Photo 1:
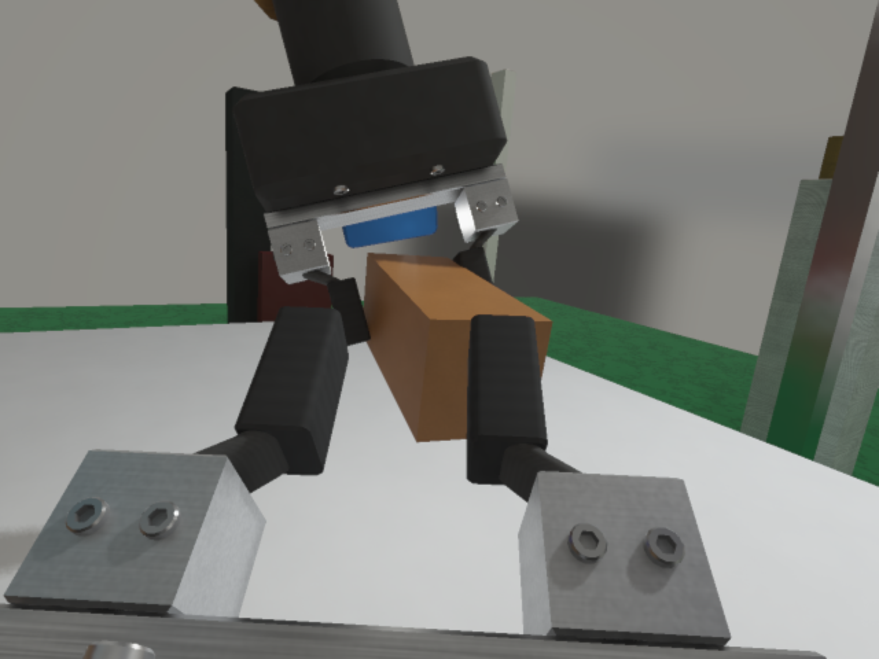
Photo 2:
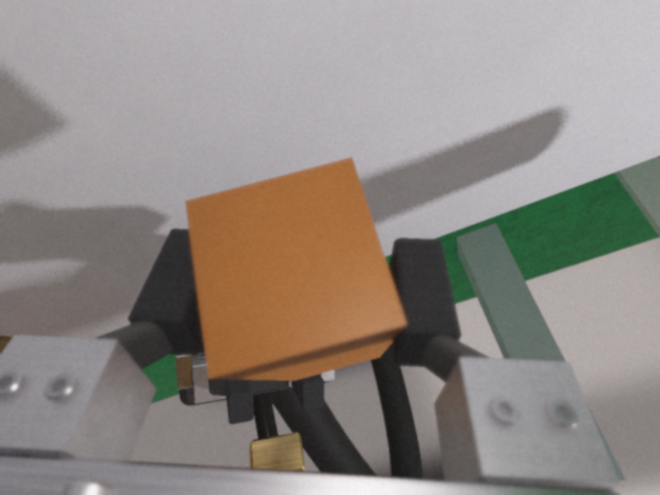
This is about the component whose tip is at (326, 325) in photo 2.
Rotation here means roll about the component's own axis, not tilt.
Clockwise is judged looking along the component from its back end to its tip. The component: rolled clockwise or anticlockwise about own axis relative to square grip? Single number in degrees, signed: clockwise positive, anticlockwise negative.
-17

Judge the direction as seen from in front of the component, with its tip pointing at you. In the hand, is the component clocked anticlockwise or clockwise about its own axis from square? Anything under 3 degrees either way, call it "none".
clockwise

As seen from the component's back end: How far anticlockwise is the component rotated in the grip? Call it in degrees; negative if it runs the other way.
+17

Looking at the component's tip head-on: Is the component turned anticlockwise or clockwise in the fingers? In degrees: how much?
17 degrees clockwise

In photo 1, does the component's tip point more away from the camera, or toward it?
toward
